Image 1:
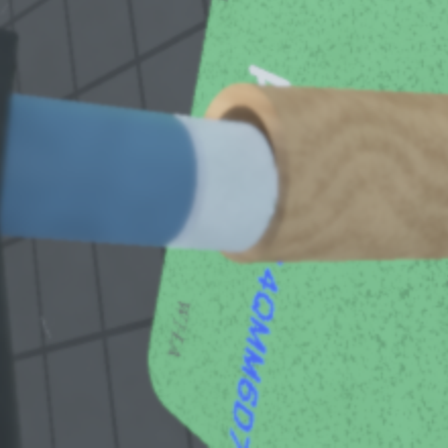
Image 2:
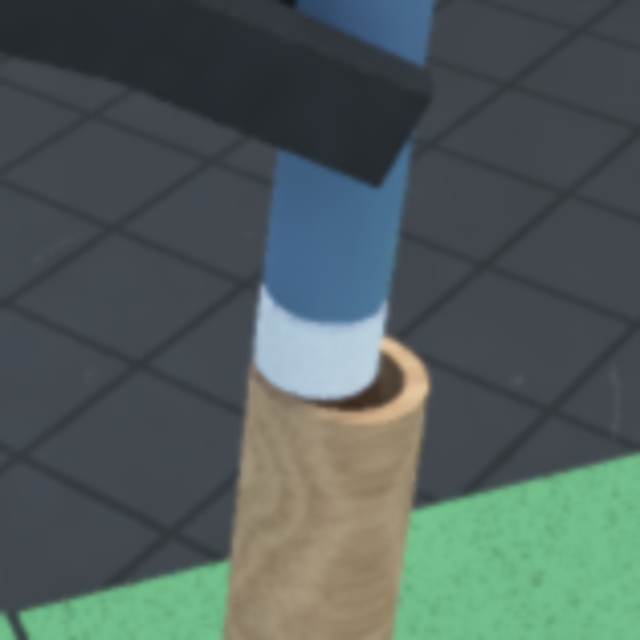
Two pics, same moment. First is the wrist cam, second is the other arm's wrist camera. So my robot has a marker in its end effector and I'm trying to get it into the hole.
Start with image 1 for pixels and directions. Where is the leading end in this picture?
[245, 187]
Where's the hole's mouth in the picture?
[239, 171]
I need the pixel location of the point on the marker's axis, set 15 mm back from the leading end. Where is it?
[116, 174]
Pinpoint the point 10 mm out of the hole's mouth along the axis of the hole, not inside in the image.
[152, 170]
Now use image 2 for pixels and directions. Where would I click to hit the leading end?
[314, 366]
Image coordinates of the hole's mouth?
[339, 372]
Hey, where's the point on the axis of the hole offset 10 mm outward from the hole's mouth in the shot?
[350, 286]
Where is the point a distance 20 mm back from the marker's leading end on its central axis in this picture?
[337, 200]
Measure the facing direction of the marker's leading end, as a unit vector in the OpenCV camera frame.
[-0.07, 0.88, 0.47]
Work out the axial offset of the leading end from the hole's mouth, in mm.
0.6
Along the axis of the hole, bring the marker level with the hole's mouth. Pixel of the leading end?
[313, 371]
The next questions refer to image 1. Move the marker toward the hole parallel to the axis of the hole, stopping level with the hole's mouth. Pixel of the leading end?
[250, 187]
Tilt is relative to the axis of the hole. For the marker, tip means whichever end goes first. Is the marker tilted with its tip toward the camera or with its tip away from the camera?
It's tilted 3° with its tip away from the camera.
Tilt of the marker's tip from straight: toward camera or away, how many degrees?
Away, 3°
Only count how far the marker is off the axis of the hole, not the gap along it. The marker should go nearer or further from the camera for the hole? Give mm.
Further, 2.1 mm.
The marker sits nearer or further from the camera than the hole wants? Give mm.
Nearer, 2.1 mm.
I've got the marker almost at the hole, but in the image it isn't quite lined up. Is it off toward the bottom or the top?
bottom
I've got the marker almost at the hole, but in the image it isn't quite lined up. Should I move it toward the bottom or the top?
top
